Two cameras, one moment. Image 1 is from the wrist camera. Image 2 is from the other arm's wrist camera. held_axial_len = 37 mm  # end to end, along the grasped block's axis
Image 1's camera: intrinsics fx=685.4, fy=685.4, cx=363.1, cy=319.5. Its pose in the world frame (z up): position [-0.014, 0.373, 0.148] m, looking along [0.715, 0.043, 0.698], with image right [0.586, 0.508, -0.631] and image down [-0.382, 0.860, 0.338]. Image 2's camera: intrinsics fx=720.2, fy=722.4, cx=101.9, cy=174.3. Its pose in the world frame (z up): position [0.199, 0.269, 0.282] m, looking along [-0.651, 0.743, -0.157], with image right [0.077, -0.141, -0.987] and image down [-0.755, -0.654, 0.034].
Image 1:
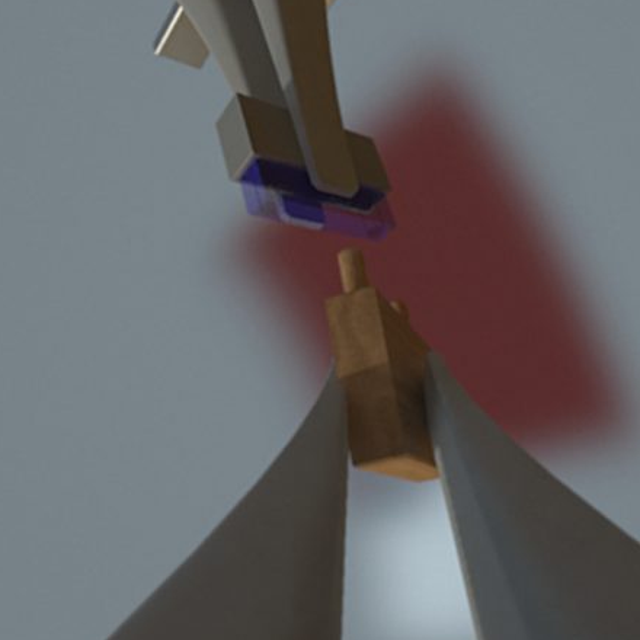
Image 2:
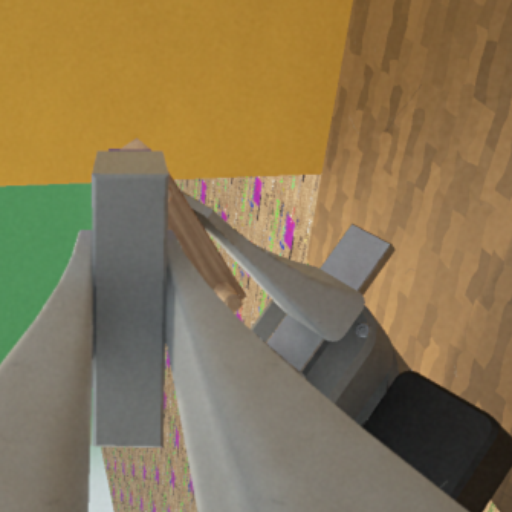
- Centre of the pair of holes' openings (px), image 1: (327, 221)
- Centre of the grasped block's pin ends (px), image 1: (375, 280)
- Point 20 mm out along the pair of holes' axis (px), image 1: (350, 292)
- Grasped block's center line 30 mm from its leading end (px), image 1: (405, 433)
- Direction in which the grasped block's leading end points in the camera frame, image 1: [-0.17, -0.93, 0.33]
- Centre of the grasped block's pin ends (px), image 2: (200, 250)
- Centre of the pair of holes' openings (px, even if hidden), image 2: (128, 253)
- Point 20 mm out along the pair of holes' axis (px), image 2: (128, 223)
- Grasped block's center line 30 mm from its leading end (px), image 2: (169, 216)
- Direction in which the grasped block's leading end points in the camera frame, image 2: [0.14, 0.20, -0.97]
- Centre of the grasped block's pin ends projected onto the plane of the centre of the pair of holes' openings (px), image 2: (215, 298)
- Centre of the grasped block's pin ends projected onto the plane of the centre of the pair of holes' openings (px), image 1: (336, 168)

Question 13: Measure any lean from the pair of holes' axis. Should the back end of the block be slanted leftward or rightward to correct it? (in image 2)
It should be slanted rightward.

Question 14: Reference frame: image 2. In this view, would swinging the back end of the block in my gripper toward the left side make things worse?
Yes

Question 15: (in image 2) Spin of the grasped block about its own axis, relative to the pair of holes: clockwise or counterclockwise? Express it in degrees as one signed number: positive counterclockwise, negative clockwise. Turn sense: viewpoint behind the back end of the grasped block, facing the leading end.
-33

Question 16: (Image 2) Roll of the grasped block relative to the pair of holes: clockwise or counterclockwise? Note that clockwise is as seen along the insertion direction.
Clockwise

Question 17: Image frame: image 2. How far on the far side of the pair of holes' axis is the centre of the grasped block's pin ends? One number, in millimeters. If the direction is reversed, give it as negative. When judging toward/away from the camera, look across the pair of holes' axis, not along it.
+11.3

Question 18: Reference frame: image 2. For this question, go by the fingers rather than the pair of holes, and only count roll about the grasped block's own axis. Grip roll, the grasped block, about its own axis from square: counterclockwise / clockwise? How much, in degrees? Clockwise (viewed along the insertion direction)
Counterclockwise, 18°

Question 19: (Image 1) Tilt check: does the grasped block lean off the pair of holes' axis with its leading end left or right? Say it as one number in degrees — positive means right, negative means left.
+7

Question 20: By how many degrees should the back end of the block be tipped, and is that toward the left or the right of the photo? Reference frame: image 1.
7°, toward the right.

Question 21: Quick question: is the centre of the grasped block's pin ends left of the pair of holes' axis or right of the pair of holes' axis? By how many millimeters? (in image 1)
Right, 5.7 mm

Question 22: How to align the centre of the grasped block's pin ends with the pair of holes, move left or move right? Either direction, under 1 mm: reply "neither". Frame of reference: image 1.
Left

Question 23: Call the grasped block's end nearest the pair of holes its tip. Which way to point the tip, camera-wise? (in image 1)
Away from the camera.

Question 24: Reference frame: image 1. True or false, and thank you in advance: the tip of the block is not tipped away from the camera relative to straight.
True
